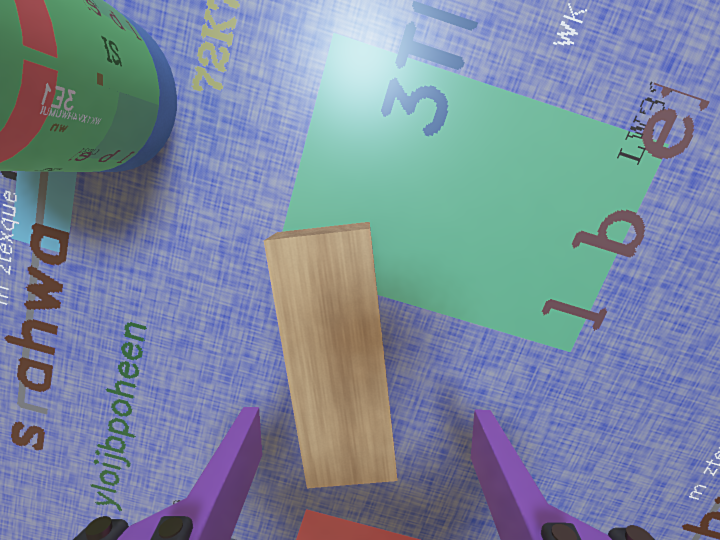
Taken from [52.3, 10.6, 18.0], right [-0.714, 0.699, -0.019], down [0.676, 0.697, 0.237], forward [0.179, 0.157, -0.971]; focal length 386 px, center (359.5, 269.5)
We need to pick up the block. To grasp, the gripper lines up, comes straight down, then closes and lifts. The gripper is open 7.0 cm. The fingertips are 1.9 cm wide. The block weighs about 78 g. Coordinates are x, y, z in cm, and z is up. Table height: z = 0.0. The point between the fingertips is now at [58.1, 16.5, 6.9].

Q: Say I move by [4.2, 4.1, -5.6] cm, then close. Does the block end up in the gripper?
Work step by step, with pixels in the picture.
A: Open fingertips: [294, 461] and [432, 463]
Their height above the table: 1.3 cm
Way in: clear.
The fingers overlap it by 1.1 cm from their tips.
Width at the pads: 4.5 cm
Once gripped, the pads press on it about 5° from head-on.
Weight: about 78 g
Center of mass: [337, 357], 5.7 cm horizontally from the middle of where it's gripped
The pads can hold that.
Answer: Yes.

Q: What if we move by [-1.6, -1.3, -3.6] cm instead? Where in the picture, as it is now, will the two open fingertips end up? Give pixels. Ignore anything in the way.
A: [287, 332] and [458, 333]

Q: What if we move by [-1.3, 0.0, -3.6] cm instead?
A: [305, 356] and [474, 358]
